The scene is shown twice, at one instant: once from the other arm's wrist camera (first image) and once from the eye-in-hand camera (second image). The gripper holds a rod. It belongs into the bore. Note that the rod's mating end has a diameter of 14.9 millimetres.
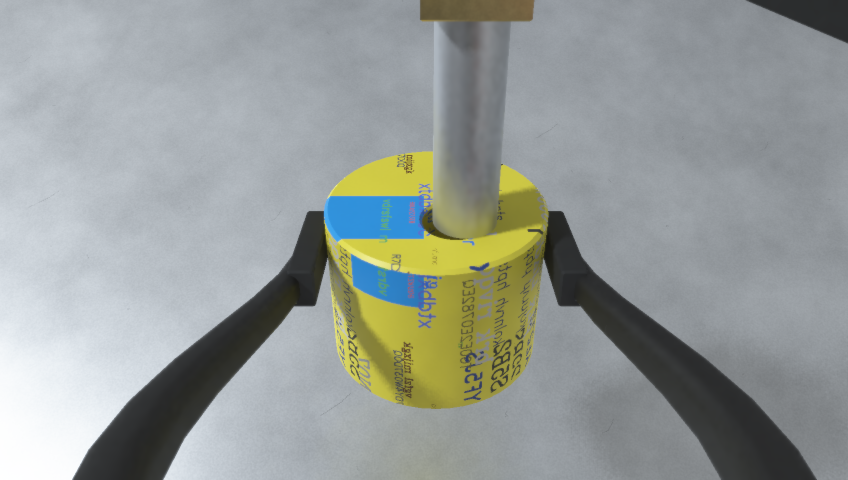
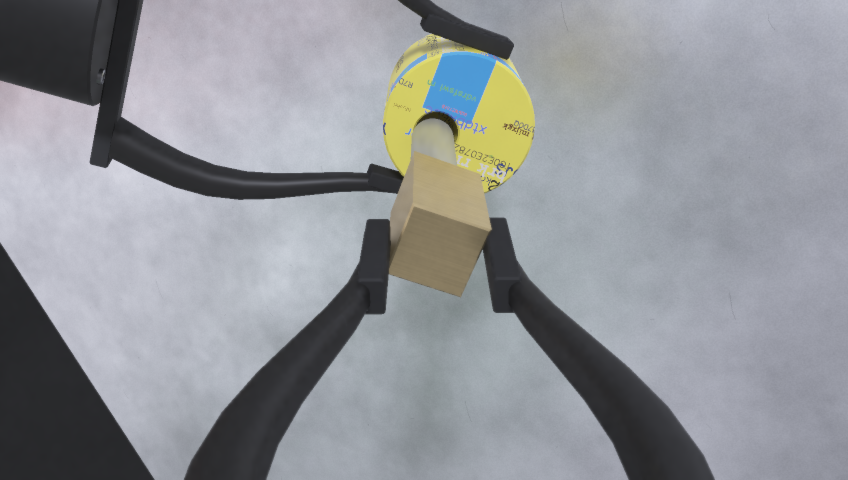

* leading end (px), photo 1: (464, 220)
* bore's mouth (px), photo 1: (455, 219)
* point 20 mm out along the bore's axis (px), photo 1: (457, 142)
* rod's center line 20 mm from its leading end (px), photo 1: (467, 142)
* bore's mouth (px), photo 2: (436, 133)
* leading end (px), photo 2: (432, 138)
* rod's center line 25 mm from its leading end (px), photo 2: (433, 163)
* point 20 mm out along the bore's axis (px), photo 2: (437, 152)
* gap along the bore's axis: 0.1 mm
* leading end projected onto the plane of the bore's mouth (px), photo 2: (432, 138)
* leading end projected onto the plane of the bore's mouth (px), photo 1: (464, 220)
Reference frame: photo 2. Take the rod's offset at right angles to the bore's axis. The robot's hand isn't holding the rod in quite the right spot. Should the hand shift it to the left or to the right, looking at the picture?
It should shift it to the right.
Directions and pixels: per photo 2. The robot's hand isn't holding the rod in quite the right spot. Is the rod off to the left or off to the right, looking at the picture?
It's off to the left.
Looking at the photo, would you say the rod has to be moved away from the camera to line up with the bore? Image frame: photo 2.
No
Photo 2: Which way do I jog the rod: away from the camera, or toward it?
toward
